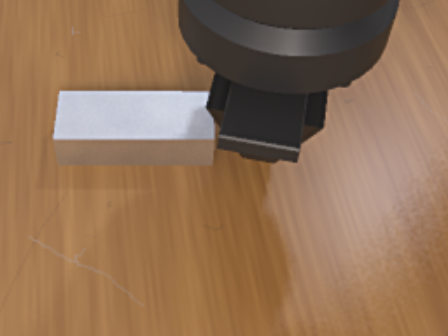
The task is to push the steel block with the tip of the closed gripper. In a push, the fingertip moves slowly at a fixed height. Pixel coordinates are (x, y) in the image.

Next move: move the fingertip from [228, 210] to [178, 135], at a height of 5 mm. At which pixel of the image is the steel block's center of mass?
[135, 128]

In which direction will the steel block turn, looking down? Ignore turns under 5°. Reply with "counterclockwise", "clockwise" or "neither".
counterclockwise
